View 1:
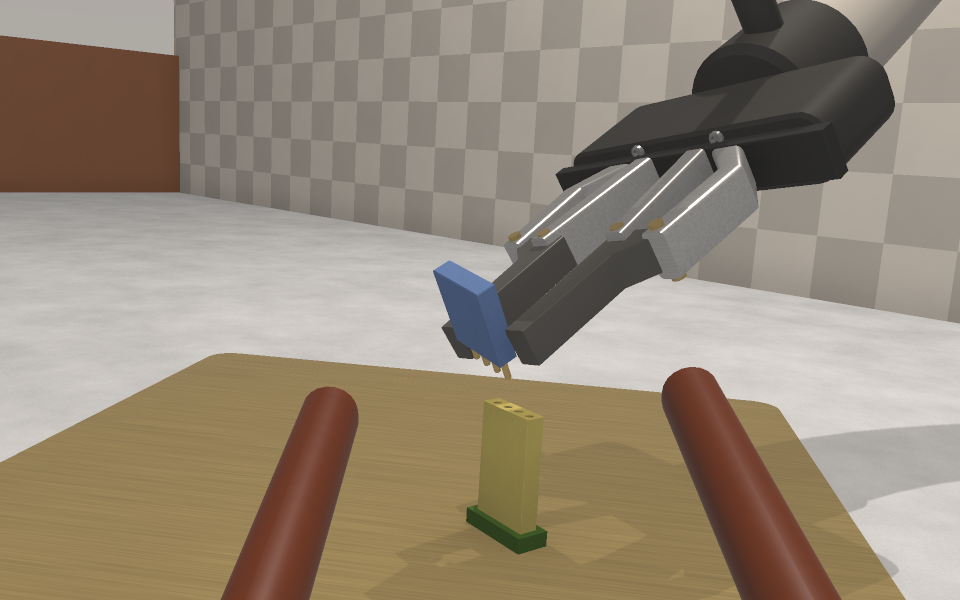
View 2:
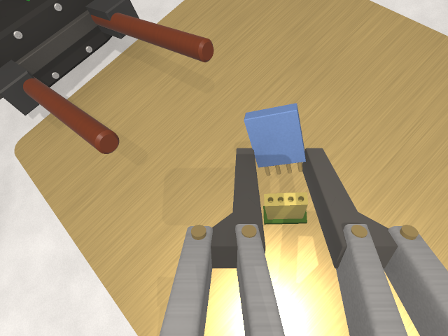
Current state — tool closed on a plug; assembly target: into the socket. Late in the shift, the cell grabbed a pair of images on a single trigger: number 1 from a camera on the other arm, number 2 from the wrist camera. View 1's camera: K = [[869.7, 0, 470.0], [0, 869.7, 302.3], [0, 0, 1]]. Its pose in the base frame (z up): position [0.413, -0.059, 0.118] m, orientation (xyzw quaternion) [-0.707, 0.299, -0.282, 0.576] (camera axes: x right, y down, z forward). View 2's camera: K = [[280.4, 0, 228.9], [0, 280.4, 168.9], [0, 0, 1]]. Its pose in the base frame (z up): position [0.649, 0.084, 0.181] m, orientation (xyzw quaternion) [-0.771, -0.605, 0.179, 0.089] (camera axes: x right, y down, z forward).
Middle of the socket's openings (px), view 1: (513, 408)
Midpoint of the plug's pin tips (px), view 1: (492, 367)
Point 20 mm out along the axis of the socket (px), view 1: (517, 344)
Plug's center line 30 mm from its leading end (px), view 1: (465, 285)
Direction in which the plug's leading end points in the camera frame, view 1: [0.26, 0.79, 0.56]
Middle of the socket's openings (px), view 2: (285, 199)
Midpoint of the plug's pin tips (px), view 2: (284, 172)
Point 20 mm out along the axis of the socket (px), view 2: (286, 187)
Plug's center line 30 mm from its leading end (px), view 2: (271, 117)
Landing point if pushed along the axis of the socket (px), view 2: (284, 182)
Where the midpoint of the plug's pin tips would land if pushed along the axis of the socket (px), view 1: (489, 413)
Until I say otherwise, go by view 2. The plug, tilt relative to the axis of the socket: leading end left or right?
Right
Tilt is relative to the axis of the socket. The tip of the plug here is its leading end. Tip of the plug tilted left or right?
Right
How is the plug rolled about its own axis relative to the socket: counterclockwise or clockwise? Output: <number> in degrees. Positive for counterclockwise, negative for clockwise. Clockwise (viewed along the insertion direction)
-2.0
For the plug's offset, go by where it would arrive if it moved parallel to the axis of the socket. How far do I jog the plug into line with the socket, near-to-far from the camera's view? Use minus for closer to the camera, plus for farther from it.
-9 mm
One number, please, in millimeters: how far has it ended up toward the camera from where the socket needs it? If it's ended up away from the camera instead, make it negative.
-9 mm
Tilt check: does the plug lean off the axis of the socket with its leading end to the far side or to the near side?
Near side
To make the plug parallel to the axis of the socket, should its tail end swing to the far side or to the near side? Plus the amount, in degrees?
Near side, 28.8°
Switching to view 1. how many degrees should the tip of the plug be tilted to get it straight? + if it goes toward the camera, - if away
+26.5°
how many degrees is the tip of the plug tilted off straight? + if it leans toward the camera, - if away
-26.5°
